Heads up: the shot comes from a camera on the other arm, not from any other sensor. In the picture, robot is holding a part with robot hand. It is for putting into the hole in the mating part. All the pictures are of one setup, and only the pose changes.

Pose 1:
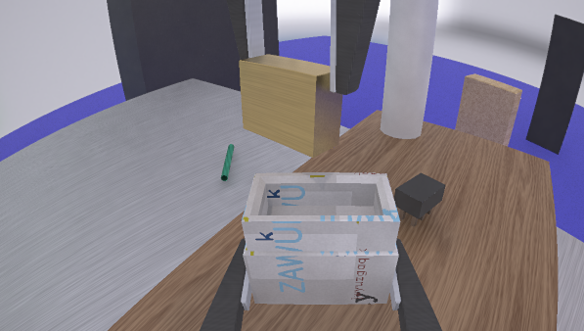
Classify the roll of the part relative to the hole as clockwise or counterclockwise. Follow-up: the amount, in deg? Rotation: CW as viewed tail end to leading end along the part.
40 deg clockwise
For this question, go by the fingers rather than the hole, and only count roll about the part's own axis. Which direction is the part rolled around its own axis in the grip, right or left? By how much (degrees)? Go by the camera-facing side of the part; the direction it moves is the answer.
0 deg
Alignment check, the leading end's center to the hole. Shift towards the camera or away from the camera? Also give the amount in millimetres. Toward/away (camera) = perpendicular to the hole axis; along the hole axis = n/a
19.3 mm towards
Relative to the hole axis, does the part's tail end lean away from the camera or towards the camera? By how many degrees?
1 deg away
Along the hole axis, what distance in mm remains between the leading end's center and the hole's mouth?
12.5 mm

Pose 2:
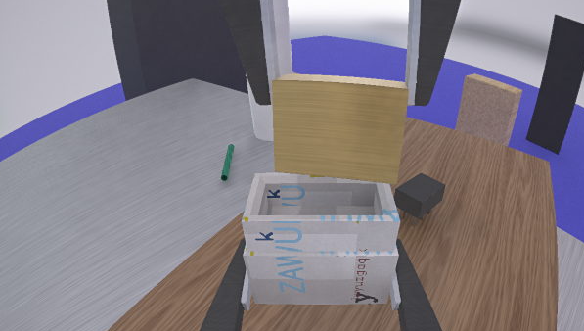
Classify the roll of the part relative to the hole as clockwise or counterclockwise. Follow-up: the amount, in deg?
10 deg clockwise
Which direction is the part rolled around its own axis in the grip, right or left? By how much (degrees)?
5 deg left
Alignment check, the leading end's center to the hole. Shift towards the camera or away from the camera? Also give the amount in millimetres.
4.4 mm away
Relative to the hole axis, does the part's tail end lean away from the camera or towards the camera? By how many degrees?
8 deg away
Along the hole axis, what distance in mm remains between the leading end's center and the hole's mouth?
12.6 mm

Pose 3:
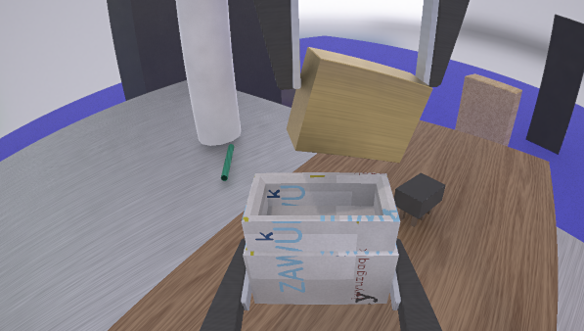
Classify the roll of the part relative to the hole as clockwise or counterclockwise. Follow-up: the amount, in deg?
16 deg counterclockwise
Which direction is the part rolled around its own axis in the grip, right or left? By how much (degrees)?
6 deg right
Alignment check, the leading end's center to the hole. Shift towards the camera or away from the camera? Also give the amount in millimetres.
3.3 mm towards
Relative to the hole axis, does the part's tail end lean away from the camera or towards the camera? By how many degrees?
2 deg away
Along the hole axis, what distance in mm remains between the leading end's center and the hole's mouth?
16.4 mm

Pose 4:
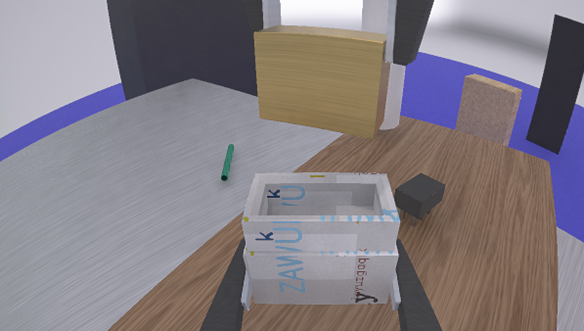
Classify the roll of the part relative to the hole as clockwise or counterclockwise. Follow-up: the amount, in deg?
21 deg clockwise
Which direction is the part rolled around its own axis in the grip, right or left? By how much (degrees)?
10 deg right
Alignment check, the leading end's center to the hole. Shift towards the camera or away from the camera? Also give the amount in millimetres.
3.7 mm towards
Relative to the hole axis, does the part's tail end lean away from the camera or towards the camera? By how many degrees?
2 deg towards
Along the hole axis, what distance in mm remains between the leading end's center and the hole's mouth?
25.3 mm

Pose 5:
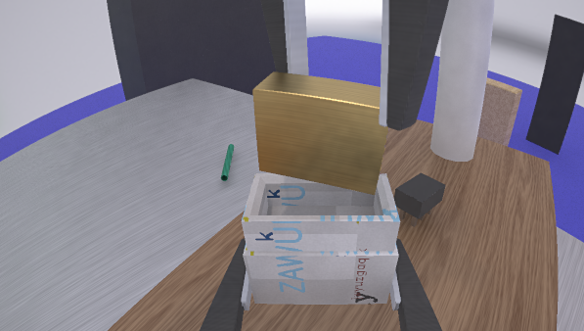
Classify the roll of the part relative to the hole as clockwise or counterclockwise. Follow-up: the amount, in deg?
15 deg clockwise
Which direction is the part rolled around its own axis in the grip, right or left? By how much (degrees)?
31 deg right
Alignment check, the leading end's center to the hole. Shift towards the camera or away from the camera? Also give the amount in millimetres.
3.4 mm away
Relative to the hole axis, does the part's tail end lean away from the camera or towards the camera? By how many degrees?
6 deg towards
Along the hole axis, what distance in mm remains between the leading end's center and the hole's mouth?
11.6 mm

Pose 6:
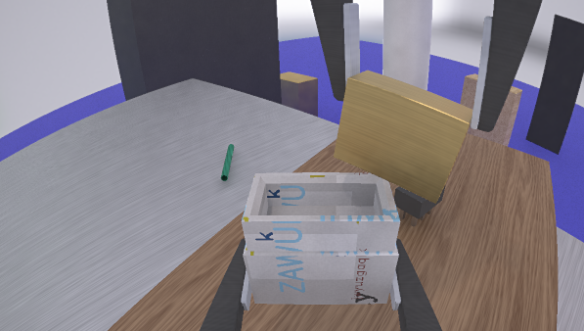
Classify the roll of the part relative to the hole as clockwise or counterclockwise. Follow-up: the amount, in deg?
31 deg clockwise
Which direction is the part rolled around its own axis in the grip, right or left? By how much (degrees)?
0 deg
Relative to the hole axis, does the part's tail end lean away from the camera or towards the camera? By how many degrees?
1 deg towards
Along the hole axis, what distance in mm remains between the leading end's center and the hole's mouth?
9.9 mm

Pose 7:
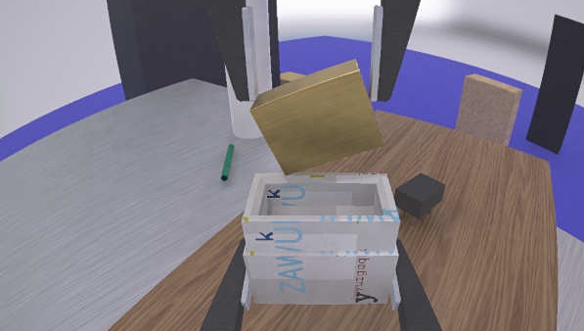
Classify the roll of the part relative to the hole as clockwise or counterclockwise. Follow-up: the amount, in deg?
2 deg clockwise
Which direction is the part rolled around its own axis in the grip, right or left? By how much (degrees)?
1 deg left
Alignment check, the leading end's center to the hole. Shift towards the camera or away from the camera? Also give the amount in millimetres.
12.5 mm towards
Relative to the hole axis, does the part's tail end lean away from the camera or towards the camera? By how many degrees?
2 deg towards
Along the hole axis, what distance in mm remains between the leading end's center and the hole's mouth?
9.6 mm

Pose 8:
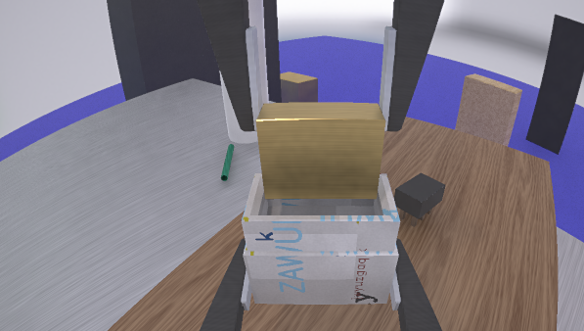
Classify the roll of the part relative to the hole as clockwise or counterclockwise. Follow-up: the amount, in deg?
0 deg
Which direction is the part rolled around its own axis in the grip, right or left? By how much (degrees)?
0 deg
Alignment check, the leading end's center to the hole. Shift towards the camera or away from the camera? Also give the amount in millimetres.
0.0 mm
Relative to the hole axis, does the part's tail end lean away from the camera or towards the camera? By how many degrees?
0 deg
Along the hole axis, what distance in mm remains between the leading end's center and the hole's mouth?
2.8 mm
